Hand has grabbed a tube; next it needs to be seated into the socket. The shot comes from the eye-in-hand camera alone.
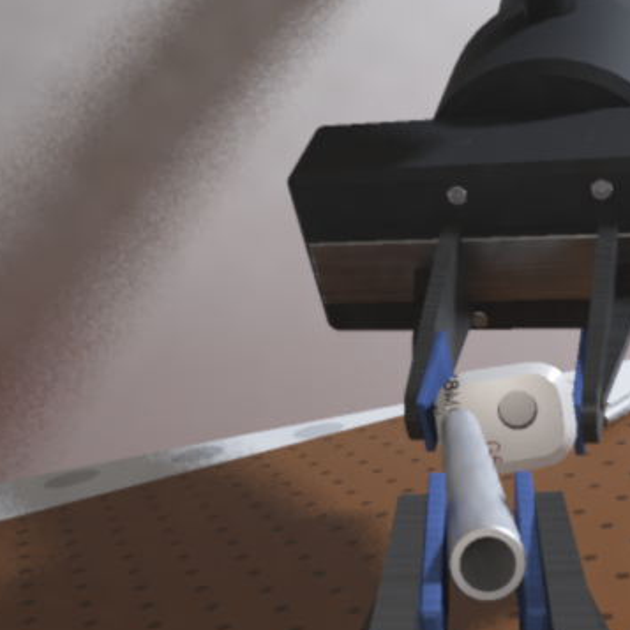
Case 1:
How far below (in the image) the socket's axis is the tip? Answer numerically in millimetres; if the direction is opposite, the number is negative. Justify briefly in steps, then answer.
Tip at (459, 429), socket at (517, 410)
Gap along the axis ≈ 9.2 mm
Pushed straight in, it lands at (462, 426)
Its miss has a component of 16.8 px toward the bottom of the picture
Scale that way ≈ 5.29 px/mm
Offset = 16.8 / 5.29 = 3.2 mm
Final answer: 3.2
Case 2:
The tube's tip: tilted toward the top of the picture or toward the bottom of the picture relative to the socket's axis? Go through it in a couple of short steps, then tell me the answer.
Tip at (459, 429)
50 mm back along its center line: (470, 481)
If it were straight, that would be at (439, 449)
The difference has a component of 32.1 px toward the bottom of the picture
At about 7.66 px/mm, that's 32.1 / 7.66 = 4.2 mm
Its tail end leans asin(4.2 / 50) = 5° that way, so its tip points toward the top of the picture
Final answer: Up
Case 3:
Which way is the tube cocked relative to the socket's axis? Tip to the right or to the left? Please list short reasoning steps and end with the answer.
Tip at (459, 429)
50 mm back along its center line: (470, 481)
If it were straight, that would be at (439, 449)
The difference has a component of 30.7 px to the right
At about 7.66 px/mm, that's 30.7 / 7.66 = 4.0 mm
Its tail end leans asin(4.0 / 50) = 5° that way, so its tip points to the left
Final answer: Left
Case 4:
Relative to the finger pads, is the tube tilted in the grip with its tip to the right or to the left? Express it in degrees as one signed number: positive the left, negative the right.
2
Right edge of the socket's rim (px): (537, 410)
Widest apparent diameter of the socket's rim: 40 px
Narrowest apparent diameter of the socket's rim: 39 px
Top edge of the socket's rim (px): (517, 390)
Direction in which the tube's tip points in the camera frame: [-0.02, -0.11, 0.99]
